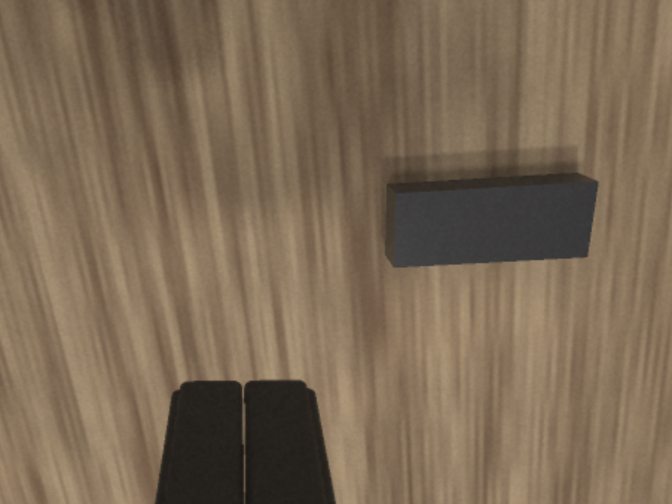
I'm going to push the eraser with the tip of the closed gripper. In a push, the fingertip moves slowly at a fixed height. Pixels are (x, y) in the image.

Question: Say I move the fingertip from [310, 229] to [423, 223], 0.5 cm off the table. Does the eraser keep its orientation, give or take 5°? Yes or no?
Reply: Yes
